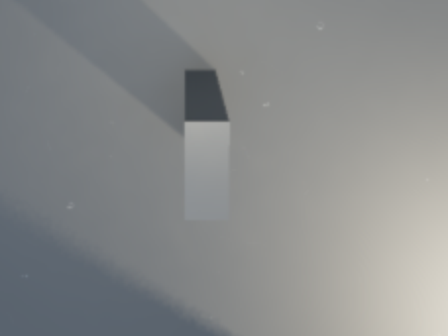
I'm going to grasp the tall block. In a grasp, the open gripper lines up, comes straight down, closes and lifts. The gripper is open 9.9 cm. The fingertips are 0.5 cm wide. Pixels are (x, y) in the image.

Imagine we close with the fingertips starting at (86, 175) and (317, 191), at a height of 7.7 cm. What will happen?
It's held firmly, and lifts cleanly.
